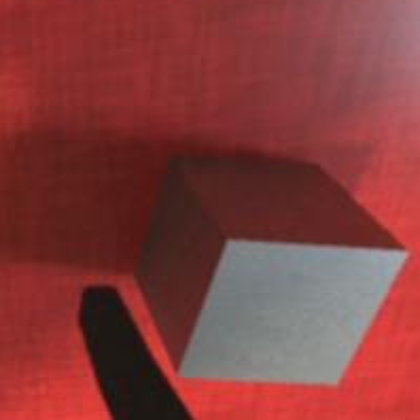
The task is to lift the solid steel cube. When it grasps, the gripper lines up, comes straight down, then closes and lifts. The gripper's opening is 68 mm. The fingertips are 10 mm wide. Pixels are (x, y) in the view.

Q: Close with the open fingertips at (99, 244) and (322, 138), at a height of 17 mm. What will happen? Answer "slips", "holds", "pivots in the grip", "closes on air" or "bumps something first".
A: slips
